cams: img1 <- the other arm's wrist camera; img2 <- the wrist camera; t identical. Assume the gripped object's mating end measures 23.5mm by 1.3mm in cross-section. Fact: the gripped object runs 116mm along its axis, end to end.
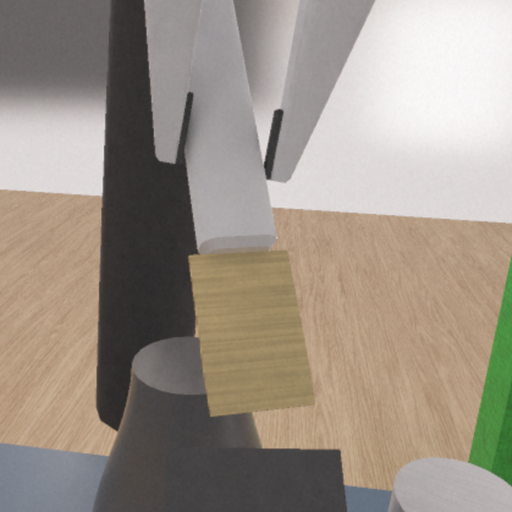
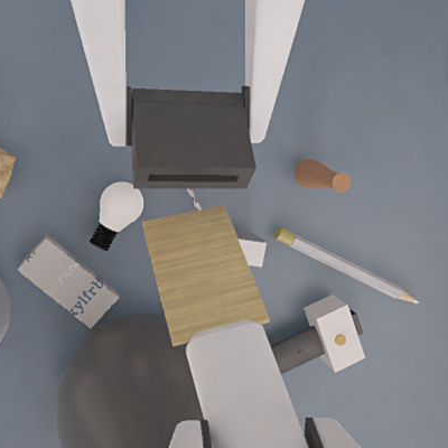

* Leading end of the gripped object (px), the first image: (263, 410)
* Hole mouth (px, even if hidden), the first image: (250, 454)
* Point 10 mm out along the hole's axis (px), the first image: (248, 404)
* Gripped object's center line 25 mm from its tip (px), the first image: (245, 297)
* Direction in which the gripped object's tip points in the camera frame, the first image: [0.13, 0.93, -0.35]
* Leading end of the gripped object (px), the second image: (183, 214)
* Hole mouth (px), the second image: (194, 178)
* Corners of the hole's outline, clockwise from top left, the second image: (149, 174), (240, 175), (237, 182), (147, 181)
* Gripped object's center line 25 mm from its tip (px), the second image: (209, 293)
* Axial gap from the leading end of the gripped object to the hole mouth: 0.0097 m
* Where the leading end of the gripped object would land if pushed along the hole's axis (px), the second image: (180, 184)
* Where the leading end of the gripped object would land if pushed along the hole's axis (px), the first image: (266, 458)
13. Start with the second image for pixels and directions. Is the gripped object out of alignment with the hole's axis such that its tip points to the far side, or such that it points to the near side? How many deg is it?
8 degrees to the far side
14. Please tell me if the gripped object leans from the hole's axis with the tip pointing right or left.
Left
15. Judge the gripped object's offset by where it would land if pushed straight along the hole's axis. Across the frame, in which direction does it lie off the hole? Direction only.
left
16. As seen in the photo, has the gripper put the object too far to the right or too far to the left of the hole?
It has put it too far to the left.
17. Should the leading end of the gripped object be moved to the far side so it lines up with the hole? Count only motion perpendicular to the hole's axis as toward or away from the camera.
No
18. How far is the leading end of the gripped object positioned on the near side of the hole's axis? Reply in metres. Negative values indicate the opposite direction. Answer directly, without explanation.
-0.0022
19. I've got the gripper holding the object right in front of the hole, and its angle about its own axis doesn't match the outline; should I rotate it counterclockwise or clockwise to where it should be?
Rotate it 7° clockwise.
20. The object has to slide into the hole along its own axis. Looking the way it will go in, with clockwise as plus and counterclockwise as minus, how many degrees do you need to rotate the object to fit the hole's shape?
+7°
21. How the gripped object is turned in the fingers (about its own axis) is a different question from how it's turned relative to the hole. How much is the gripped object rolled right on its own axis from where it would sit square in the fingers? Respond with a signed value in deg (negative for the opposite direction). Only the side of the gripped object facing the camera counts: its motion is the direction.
-1
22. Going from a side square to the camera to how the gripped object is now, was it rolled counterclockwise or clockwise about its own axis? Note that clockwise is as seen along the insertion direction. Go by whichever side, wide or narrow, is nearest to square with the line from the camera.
Clockwise
